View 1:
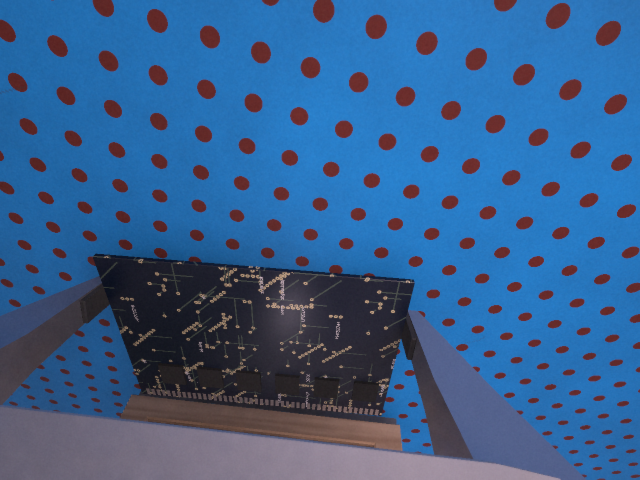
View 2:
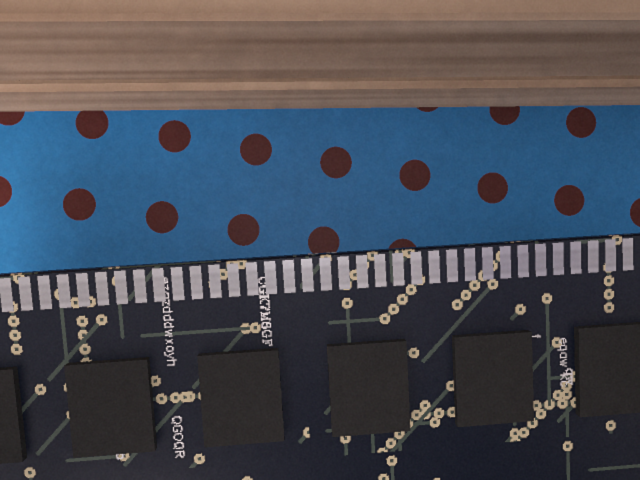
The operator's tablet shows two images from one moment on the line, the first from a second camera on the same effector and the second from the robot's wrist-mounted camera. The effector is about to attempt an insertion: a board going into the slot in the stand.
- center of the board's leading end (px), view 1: (261, 403)
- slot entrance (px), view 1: (259, 434)
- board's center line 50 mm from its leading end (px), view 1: (254, 309)
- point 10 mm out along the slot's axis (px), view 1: (259, 423)
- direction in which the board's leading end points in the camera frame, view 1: [-0.05, 0.84, 0.55]
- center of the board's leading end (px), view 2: (327, 253)
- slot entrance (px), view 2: (326, 83)
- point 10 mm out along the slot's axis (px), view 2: (328, 181)
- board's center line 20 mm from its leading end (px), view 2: (337, 428)
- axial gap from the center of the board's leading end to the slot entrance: 17.4 mm
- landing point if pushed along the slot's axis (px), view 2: (324, 94)
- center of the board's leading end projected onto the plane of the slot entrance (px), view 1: (261, 424)
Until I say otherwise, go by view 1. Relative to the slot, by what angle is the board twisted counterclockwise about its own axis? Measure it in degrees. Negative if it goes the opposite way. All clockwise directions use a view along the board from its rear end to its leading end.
0
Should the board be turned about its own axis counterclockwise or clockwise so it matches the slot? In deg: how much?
0 degrees
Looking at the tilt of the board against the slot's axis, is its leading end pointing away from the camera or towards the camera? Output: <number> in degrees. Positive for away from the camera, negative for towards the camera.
-5
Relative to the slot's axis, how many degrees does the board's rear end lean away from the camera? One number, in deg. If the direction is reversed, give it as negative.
+5
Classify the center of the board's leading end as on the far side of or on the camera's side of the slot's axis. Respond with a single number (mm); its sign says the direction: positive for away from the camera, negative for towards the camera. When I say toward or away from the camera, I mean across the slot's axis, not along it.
+4.1
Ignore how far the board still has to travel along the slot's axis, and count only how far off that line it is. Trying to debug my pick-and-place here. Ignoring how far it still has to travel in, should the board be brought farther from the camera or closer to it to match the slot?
Closer
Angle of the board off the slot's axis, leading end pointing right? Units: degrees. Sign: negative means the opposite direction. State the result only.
+1
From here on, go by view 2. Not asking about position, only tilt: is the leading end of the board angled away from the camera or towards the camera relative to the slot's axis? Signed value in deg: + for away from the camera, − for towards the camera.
-5
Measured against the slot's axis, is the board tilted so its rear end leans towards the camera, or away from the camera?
away
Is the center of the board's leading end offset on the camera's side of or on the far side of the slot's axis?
far side
